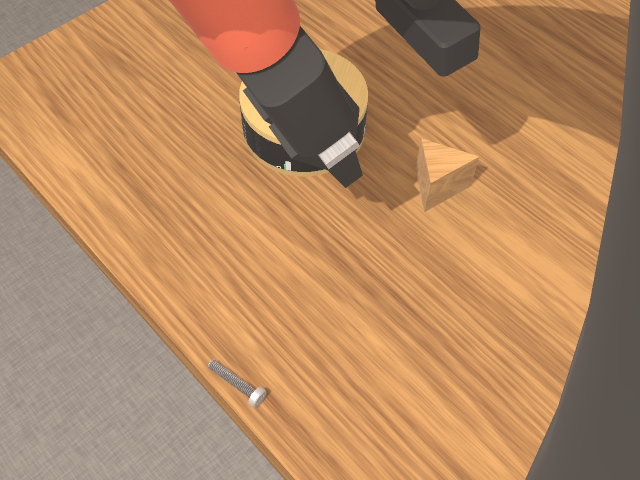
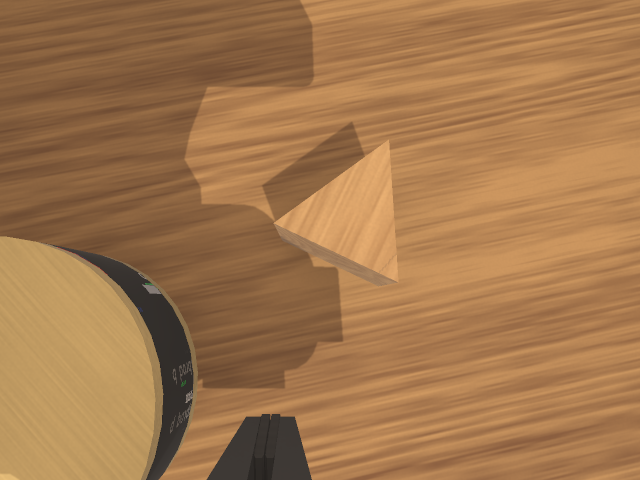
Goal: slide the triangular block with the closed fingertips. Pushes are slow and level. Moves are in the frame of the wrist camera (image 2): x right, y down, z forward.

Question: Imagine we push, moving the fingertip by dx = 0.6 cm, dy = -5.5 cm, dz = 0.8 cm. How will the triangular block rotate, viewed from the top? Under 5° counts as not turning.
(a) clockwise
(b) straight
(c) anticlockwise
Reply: a

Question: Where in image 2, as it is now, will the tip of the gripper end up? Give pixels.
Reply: [298, 219]

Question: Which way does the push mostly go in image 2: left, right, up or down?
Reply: up
